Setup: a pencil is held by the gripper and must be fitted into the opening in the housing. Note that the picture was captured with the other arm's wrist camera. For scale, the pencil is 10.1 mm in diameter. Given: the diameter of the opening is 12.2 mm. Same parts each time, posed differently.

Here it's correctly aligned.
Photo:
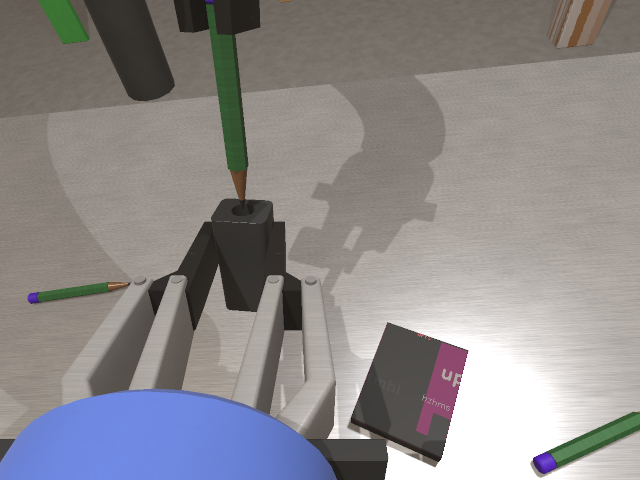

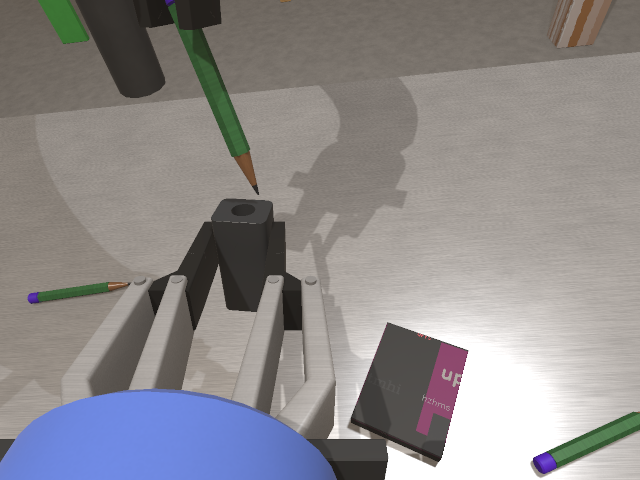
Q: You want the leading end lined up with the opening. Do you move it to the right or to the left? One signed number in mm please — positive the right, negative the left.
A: -8
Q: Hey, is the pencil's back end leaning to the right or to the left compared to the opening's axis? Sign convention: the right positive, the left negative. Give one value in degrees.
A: -17
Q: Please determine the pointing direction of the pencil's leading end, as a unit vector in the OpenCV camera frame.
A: [0.32, 0.85, 0.41]

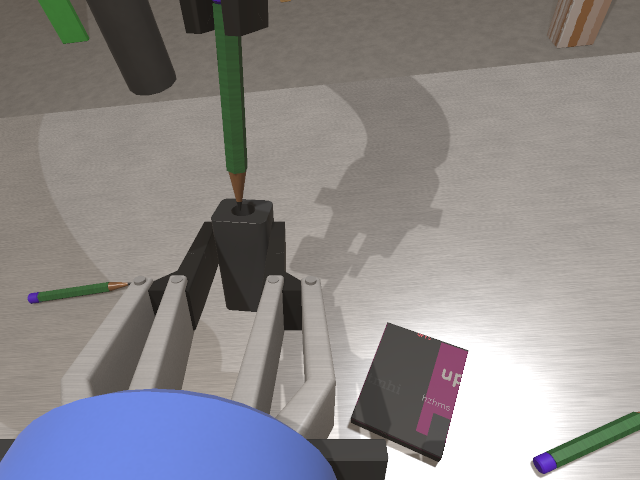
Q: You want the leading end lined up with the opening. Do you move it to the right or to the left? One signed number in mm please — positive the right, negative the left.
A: 2
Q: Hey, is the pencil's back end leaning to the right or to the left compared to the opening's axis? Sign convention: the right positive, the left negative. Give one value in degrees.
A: 3
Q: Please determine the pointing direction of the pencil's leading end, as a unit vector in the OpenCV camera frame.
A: [-0.05, 0.80, 0.60]

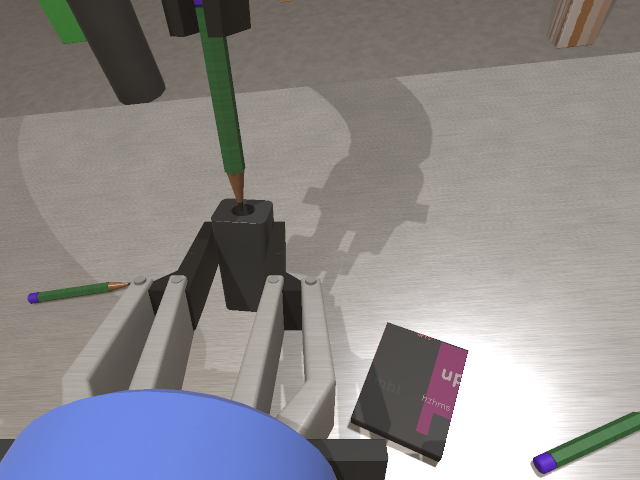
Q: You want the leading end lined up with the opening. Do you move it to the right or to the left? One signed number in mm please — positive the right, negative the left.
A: 1
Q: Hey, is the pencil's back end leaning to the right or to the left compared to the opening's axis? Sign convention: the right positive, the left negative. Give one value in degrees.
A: -2
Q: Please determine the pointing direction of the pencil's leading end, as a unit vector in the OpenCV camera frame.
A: [0.04, 0.81, 0.58]

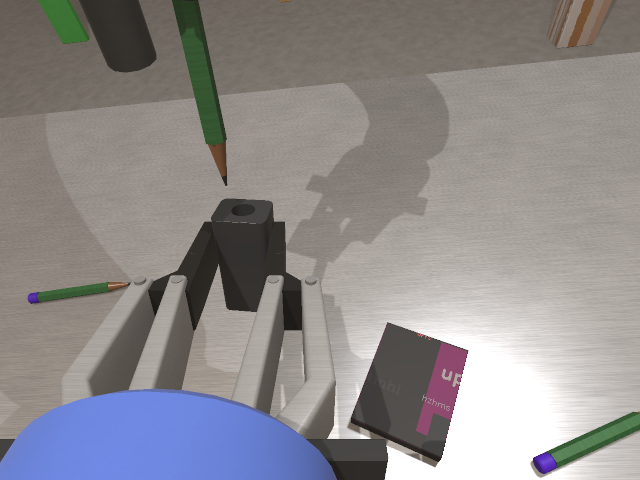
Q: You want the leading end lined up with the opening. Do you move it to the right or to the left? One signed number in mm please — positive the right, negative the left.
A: 7
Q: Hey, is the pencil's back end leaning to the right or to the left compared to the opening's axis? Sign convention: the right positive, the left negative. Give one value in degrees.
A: -4
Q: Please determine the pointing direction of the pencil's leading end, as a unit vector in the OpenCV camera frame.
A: [0.09, 0.84, 0.54]

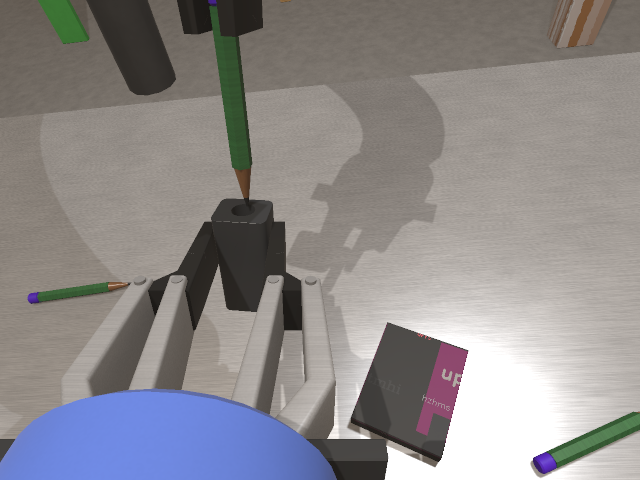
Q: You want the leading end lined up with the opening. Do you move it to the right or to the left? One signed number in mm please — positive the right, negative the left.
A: -2
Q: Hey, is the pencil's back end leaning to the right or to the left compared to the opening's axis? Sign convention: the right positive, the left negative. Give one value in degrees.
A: -1
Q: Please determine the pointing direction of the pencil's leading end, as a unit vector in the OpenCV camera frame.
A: [0.02, 0.80, 0.59]

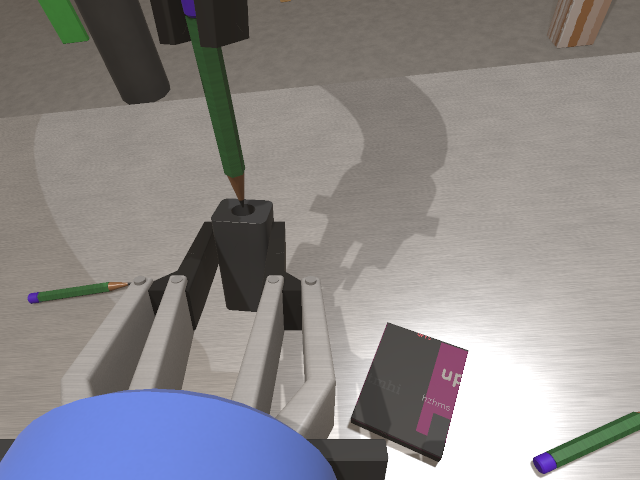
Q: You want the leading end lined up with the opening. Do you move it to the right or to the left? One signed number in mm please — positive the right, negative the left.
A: 0
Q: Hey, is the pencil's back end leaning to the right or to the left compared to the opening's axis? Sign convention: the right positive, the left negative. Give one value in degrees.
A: -5
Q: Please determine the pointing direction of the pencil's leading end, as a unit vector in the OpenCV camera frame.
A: [0.04, 0.67, 0.74]

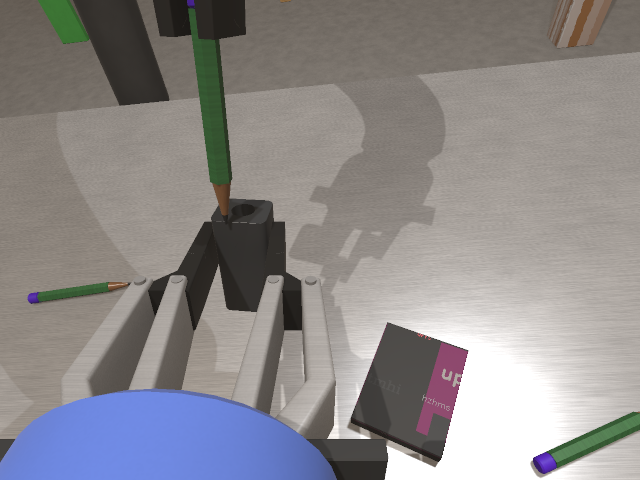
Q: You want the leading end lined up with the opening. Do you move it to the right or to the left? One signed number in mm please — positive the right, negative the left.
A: 9
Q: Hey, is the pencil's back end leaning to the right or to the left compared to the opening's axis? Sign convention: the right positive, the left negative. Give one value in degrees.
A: 2
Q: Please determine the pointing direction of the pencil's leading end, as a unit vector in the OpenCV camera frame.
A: [-0.01, 0.84, 0.54]
